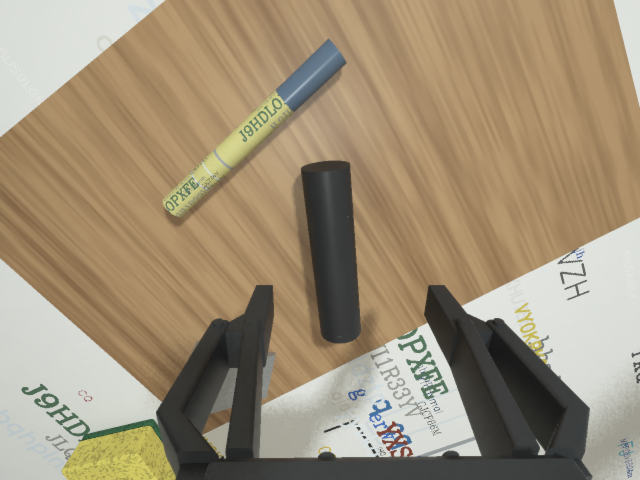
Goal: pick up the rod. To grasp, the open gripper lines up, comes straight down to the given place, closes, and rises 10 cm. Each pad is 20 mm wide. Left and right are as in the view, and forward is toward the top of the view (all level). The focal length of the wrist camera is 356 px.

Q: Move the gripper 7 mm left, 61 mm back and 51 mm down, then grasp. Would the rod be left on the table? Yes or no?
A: No

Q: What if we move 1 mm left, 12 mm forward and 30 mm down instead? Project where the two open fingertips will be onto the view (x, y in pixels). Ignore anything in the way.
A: (276, 256) and (413, 257)

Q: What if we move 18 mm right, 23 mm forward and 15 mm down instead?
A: (306, 250) and (455, 251)
